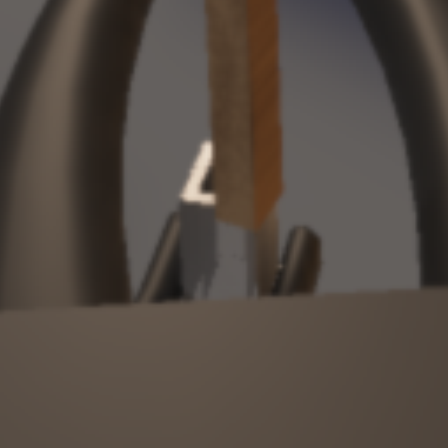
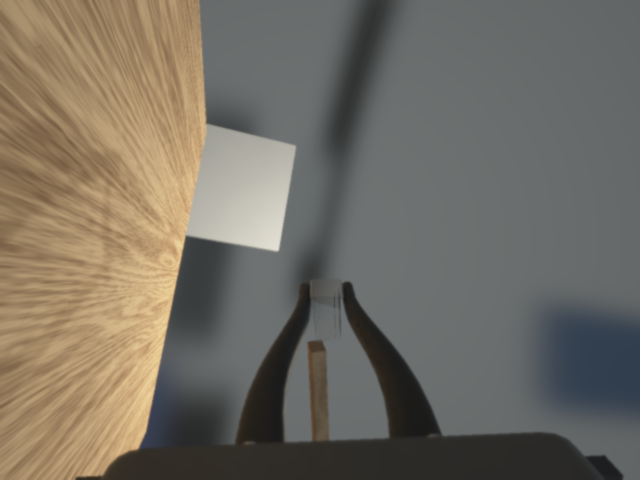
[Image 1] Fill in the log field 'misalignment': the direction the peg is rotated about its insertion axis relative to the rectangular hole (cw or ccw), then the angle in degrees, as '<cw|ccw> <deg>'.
cw 12
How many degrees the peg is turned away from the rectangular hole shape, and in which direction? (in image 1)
12° clockwise
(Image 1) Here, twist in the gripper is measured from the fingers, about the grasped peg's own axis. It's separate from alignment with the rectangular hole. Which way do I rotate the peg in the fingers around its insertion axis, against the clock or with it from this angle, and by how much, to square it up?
Against the clock, 28°
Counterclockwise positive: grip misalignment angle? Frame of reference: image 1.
-28°
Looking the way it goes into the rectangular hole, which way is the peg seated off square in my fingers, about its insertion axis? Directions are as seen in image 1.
Clockwise
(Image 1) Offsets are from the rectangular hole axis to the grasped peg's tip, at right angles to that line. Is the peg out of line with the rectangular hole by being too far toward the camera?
Yes
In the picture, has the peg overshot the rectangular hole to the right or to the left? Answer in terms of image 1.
It has overshot to the right.
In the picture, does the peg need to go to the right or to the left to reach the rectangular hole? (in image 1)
It needs to go to the left.
